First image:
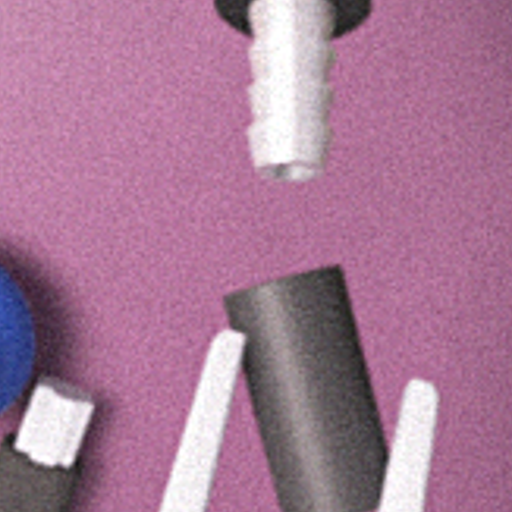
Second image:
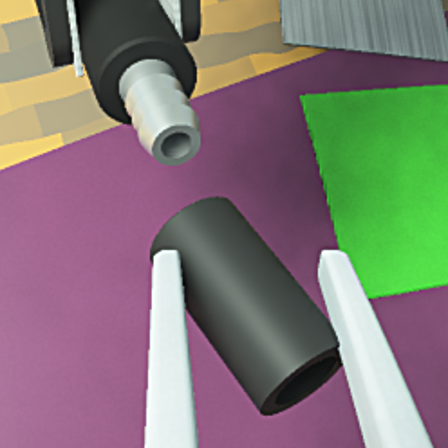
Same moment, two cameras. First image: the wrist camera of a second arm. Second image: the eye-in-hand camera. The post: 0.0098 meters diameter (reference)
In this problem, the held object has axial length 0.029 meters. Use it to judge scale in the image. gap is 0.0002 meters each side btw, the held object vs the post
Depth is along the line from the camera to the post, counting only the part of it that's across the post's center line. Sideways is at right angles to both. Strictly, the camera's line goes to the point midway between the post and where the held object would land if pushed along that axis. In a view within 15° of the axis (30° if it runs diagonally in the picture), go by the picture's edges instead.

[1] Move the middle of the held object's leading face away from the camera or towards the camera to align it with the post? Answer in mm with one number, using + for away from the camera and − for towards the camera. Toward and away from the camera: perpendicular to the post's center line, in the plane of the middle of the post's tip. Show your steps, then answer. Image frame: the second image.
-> The second image: leading end at (191, 232), post at (176, 145)
The first image: leading end at (281, 280), post at (290, 171)
Let g be the gap along the axis, d the offset away from the second image's camera, and s the offset to the right in the second image
s ≈ -3.2 mm
In the second image it looks 12.7 mm out along the axis: 0.64 g + 0.76 d + 0.02 s = 12.7
In the first image it looks 12.3 mm out along the axis: 0.95 g + 0.3 d - 0.09 s = 12.3
Solving: g = 10.0 mm, d = 8.4 mm
Answer: -8.4

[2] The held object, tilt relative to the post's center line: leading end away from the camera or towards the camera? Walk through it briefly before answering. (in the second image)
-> If it were straight, the held object would be seen about 46° from end-on
It's seen about 61° from end-on
Its back end leans 61 - 46 = 15° away from the camera, so its leading end points towards the camera
Answer: Towards

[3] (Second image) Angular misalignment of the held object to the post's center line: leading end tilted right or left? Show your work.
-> Leading end at (191, 232)
20 mm back along its center line: (269, 332)
If it were straight, that would be at (233, 332)
The difference has a component of 32.4 px right
At about 7.39 px/mm, that's 32.4 / 7.39 = 4.4 mm
Its back end leans asin(4.4 / 20) = 13° that way, so its leading end points left
Answer: Left
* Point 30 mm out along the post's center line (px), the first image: (286, 439)
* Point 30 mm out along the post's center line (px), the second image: (241, 286)
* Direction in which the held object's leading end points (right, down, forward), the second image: [-0.49, -0.70, 0.52]
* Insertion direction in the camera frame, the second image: [-0.21, -0.67, 0.71]
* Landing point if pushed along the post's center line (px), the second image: (173, 189)
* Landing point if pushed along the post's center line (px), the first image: (282, 195)
